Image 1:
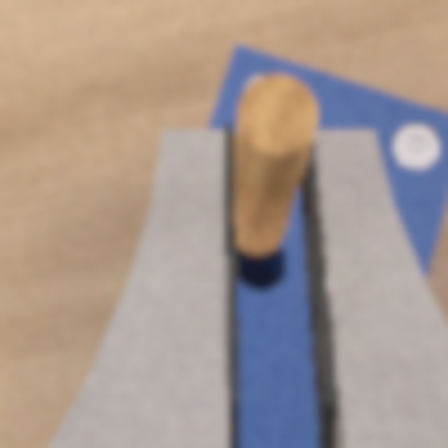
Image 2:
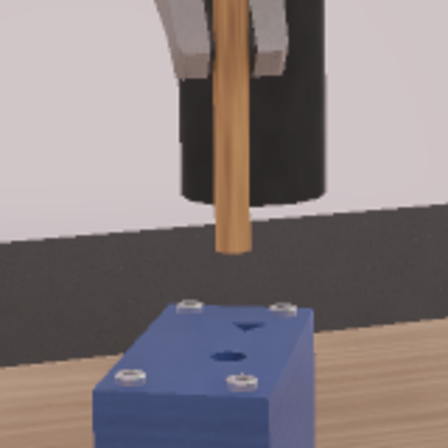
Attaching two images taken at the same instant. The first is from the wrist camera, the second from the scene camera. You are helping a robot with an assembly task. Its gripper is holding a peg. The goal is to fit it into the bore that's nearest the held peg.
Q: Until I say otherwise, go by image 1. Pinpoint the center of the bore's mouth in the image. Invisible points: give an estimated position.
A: (260, 263)

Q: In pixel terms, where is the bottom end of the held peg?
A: (257, 225)

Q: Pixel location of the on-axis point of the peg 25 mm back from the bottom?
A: (264, 187)

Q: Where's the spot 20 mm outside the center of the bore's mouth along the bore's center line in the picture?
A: (266, 240)

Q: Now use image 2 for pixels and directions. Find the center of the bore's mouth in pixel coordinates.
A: (228, 356)

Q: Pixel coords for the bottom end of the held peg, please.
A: (232, 249)

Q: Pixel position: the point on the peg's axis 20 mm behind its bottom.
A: (231, 138)

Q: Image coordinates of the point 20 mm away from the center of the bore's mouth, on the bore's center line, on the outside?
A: (226, 249)

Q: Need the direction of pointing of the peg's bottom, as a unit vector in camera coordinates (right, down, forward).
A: [0.03, 0.98, 0.17]

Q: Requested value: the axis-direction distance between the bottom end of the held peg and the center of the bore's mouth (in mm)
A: 20.1

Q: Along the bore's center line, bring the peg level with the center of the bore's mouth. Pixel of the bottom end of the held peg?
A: (234, 358)

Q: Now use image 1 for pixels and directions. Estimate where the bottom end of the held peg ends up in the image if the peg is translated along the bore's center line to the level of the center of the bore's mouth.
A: (252, 249)

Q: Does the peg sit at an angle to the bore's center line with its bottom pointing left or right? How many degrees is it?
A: 0 degrees

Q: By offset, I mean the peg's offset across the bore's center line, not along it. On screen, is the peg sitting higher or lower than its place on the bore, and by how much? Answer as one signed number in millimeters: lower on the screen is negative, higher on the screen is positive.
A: +1.6 mm

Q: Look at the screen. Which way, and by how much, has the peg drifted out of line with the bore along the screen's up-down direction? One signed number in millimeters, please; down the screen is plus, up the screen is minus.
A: -1.6 mm

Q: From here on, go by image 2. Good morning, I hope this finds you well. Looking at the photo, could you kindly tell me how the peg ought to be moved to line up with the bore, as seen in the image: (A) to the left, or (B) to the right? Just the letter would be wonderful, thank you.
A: A

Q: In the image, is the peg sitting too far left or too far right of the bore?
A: Right
